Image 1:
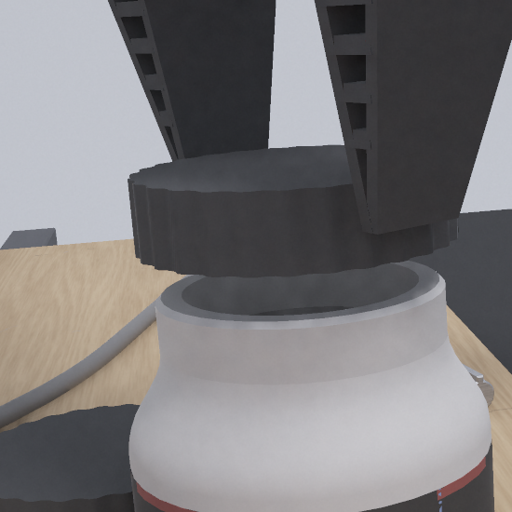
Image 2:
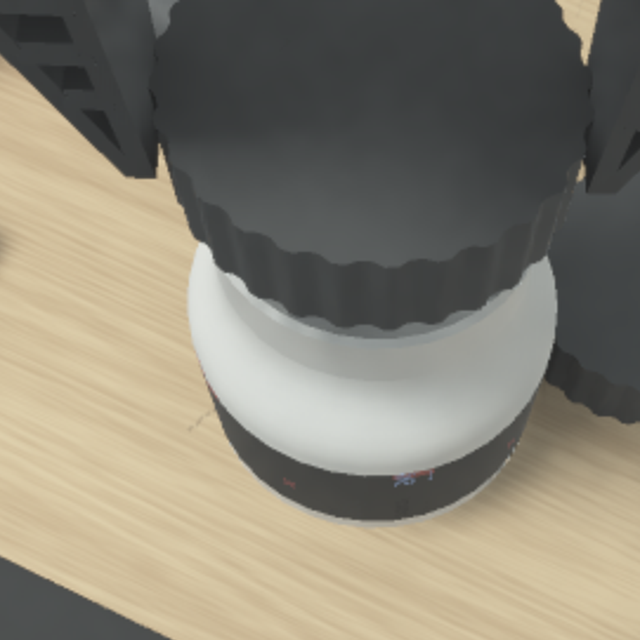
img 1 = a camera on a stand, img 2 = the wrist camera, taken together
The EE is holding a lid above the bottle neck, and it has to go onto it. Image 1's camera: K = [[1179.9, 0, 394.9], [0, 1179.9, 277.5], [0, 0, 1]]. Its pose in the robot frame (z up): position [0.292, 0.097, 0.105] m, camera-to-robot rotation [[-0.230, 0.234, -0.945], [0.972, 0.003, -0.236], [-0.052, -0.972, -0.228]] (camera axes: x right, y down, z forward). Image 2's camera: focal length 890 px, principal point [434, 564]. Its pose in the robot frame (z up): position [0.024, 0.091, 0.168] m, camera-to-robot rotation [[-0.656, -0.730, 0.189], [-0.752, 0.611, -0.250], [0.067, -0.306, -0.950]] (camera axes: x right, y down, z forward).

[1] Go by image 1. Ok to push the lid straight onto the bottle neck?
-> Yes. It's lined up and straight, so push it straight on.
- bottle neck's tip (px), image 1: [301, 284]
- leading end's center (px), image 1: [298, 240]
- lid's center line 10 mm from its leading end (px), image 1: [294, 185]
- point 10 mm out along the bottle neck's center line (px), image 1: [297, 229]
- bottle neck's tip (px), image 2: [375, 195]
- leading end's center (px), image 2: [375, 157]
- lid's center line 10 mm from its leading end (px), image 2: [375, 101]
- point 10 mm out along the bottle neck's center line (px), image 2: [375, 146]
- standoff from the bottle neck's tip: 8 mm
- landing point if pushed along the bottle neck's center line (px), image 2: [375, 196]
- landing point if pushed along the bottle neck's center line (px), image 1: [301, 284]
